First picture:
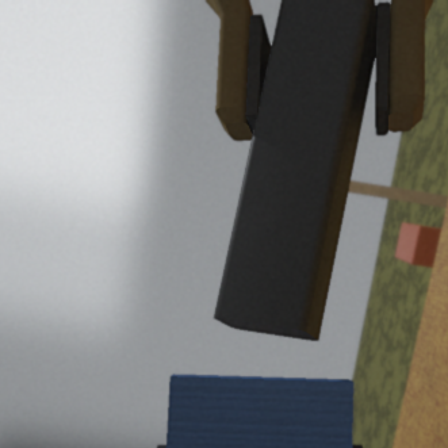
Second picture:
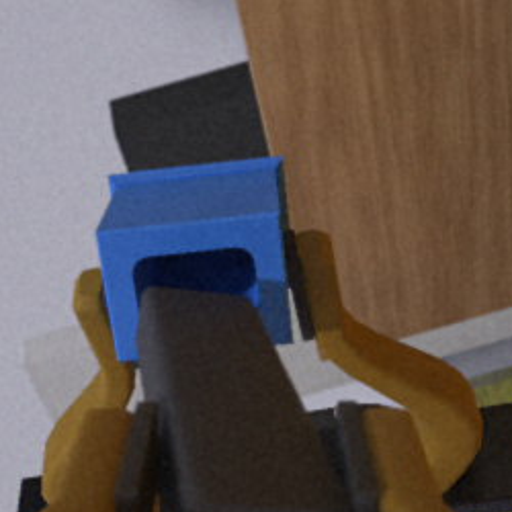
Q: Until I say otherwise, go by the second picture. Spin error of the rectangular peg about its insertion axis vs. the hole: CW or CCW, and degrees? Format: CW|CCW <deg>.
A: CW 16.2
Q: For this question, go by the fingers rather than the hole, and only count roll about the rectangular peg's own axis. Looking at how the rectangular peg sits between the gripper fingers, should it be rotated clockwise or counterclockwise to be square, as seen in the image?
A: Counterclockwise
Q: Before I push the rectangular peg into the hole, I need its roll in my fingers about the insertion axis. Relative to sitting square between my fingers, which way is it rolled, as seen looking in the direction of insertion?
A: Clockwise
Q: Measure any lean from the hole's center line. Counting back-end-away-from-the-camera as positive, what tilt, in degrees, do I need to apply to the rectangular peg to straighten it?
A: 2.1 degrees
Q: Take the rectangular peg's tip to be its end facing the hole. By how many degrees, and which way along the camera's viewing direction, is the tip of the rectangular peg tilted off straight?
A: 2.1° away from the camera
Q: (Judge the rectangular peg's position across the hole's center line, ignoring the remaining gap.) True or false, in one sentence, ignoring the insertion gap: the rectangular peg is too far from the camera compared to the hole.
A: True, it is too far from the camera.
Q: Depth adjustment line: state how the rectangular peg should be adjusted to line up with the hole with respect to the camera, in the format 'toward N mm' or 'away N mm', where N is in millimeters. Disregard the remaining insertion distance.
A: toward 2 mm
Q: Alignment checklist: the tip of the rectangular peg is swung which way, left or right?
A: left
